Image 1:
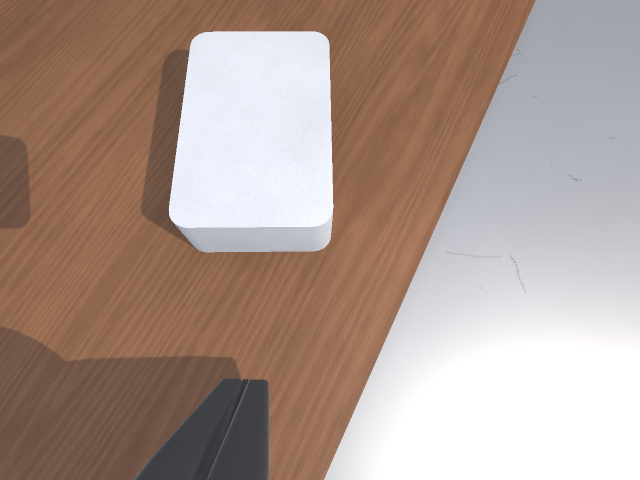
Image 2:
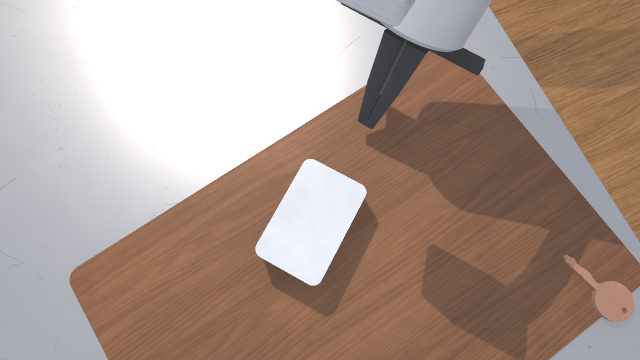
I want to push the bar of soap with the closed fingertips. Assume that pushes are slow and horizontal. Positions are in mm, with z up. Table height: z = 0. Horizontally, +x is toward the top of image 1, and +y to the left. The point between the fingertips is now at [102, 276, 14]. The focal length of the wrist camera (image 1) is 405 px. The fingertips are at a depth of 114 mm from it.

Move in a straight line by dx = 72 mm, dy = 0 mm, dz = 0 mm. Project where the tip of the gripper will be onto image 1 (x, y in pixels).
[258, 165]

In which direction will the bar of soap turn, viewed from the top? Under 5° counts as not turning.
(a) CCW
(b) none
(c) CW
b
